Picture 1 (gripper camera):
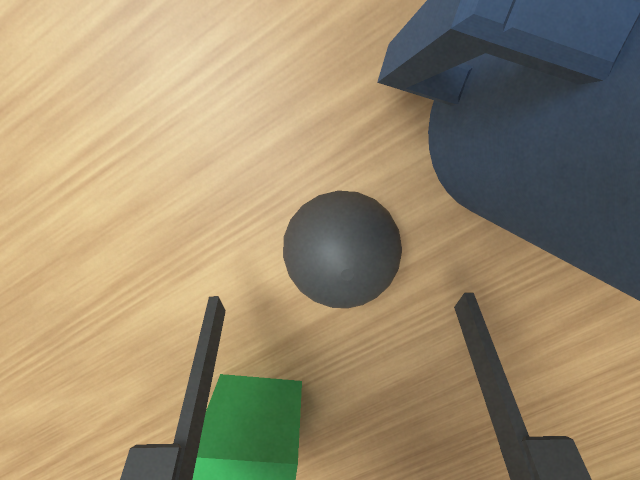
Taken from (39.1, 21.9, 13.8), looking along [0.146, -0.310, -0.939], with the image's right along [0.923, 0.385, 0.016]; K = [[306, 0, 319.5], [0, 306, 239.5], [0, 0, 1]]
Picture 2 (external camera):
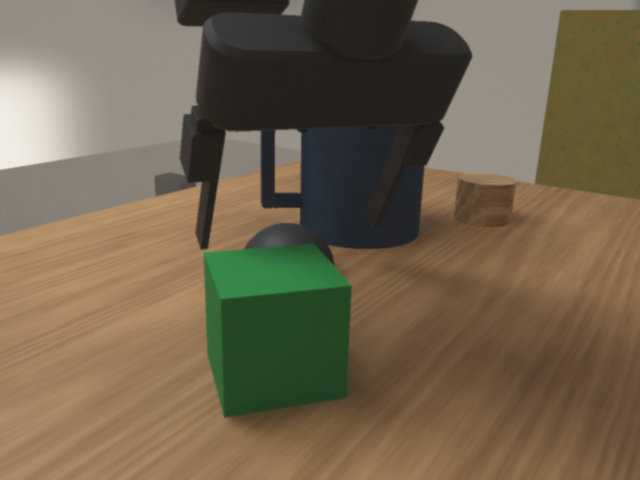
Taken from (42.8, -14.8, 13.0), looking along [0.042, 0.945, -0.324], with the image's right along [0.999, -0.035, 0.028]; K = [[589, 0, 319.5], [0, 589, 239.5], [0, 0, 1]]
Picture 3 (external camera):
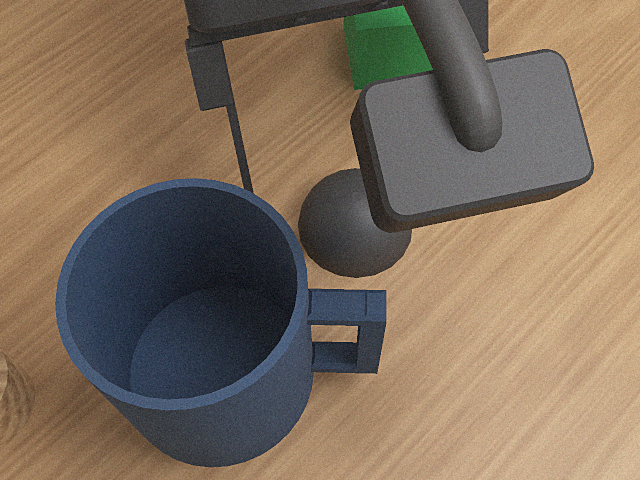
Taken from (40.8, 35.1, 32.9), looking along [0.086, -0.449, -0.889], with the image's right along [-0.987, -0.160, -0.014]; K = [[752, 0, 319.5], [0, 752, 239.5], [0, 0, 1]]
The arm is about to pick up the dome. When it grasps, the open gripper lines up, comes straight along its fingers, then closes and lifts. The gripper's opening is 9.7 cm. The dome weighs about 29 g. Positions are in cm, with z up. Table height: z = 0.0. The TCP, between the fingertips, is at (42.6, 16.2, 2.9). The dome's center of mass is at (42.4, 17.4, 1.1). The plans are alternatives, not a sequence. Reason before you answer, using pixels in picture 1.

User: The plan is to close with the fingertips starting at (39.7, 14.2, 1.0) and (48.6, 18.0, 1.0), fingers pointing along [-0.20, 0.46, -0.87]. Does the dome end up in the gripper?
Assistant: Open fingertips: (264, 294) and (467, 291)
Their height above the table: 1.0 cm
Way in: clear.
The fingers overlap it by 1.0 cm from their tips.
They meet a corner or a slope.
That's too steep for friction to hold.
Answer: No

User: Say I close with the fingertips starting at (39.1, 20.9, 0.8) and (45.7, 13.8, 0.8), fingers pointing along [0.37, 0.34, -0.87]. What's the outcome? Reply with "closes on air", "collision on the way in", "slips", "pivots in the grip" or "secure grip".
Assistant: Open fingertips: (307, 152) and (373, 337)
Their height above the table: 0.8 cm
Way in: clear.
The fingers overlap it by 2.2 cm from their tips.
Width at the pads: 5.4 cm
Once gripped, the pads press on it about 15° from head-on.
Weight: about 29 g
Center of mass: (343, 257)
The pads can hold that.
Answer: secure grip
